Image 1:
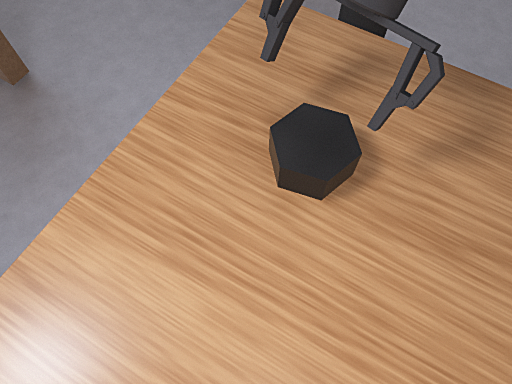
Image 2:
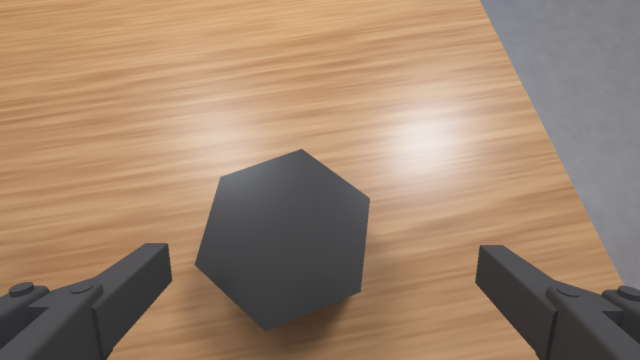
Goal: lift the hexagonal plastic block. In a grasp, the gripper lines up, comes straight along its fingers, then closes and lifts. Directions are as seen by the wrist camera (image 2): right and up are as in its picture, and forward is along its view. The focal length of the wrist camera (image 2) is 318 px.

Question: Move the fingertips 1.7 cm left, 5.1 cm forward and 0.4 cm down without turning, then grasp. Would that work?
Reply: Yes.

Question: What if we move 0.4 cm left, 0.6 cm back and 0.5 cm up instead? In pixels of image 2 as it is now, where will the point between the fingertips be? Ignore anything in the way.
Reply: (311, 252)

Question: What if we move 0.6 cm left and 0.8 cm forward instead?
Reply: (306, 258)

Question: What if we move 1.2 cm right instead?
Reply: (357, 263)

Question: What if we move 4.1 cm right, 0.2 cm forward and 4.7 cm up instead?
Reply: (434, 132)

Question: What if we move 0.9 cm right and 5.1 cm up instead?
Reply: (348, 120)

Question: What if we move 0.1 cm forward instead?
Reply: (323, 262)

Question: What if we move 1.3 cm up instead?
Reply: (323, 226)
